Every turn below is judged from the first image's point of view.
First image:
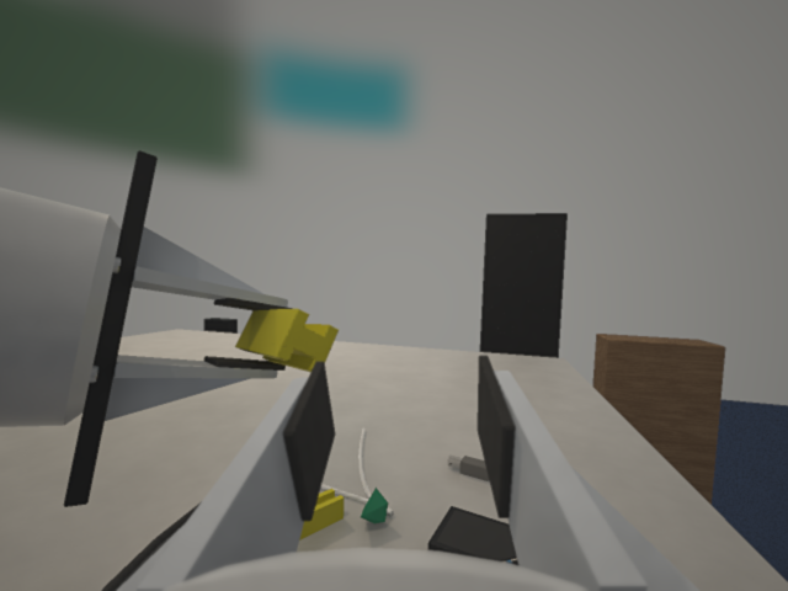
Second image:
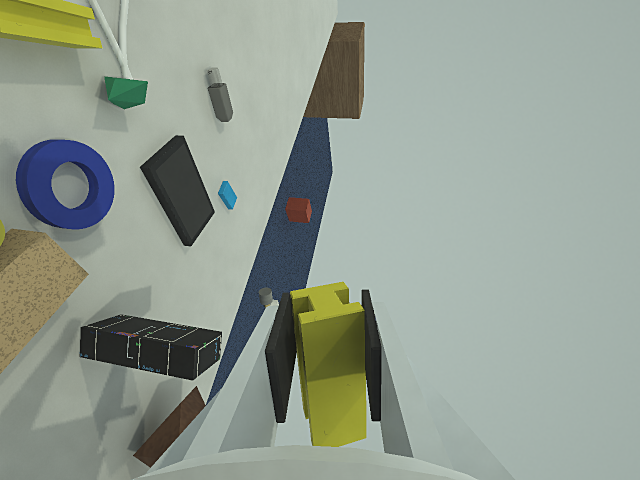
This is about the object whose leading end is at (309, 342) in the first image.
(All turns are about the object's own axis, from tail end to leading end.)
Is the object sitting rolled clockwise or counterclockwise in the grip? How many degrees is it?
Clockwise, 17 degrees
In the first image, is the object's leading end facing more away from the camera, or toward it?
Toward
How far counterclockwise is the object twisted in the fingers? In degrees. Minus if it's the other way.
-17
